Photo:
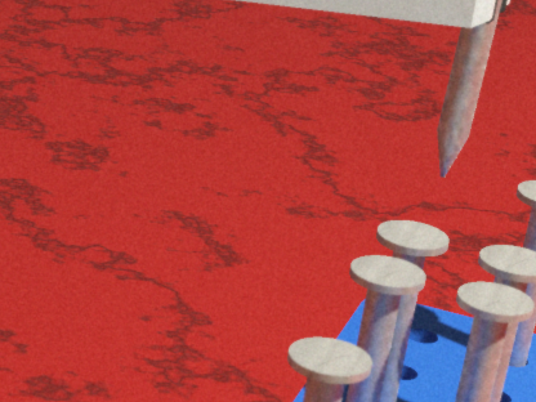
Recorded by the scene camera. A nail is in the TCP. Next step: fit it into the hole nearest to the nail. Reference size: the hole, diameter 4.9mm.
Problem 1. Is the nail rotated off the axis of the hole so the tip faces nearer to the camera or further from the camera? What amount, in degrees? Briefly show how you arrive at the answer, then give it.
Tip at x=442, y=176
20 mm back along its center line: x=476, y=36
If it were straight, that would be at x=472, y=31
The difference has a component of 3.4 px nearer to the camera
At about 2.14 px/mm, that's 3.4 / 2.14 = 1.6 mm
Its tail end leans asin(1.6 / 20) = 5° that way, so its tip points further from the camera
Answer: Further, 5 degrees
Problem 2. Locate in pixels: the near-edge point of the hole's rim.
x=399, y=379
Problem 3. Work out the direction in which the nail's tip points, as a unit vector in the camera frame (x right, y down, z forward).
[-0.13, 0.82, 0.55]
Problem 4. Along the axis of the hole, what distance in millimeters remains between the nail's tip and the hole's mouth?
30.1 mm
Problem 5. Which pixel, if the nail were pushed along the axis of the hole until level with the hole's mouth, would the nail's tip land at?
x=401, y=374
